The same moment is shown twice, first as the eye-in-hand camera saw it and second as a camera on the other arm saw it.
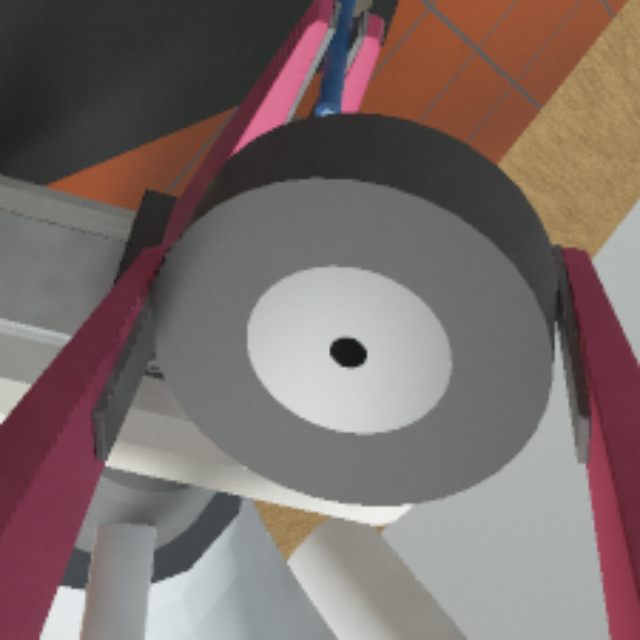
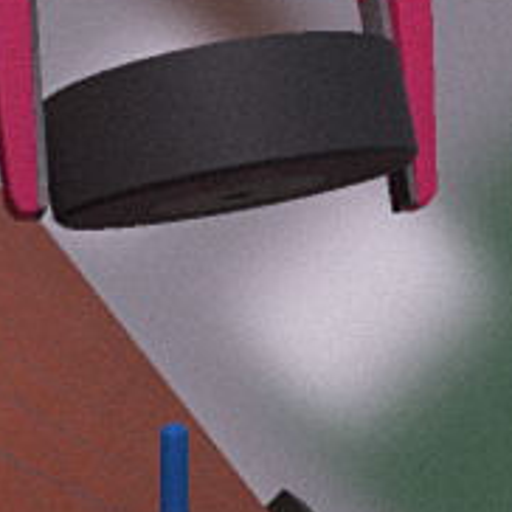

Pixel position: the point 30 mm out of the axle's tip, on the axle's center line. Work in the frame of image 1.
(300, 295)

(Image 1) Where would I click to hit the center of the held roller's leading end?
(372, 270)

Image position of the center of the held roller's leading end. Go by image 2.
(238, 195)

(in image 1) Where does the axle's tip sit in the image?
(327, 115)

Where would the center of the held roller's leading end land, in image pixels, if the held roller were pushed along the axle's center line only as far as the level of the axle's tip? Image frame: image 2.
(238, 418)

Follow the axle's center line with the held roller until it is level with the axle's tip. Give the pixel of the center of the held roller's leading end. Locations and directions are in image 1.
(385, 114)

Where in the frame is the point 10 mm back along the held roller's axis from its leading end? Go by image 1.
(354, 330)

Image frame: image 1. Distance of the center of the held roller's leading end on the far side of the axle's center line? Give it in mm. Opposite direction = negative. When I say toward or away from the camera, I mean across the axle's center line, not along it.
-1.1

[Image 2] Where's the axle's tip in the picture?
(174, 424)

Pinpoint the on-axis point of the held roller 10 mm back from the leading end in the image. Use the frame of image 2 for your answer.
(223, 113)

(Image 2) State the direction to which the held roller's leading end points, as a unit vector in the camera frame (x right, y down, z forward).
[0.19, 0.98, -0.11]

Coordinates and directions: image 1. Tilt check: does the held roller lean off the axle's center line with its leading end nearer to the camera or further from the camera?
Further

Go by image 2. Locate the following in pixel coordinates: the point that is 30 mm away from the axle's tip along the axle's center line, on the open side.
(173, 166)

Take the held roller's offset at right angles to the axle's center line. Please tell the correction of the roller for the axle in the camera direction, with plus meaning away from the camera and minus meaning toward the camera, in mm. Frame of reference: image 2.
-2.7 mm

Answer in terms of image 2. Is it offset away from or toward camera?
Away
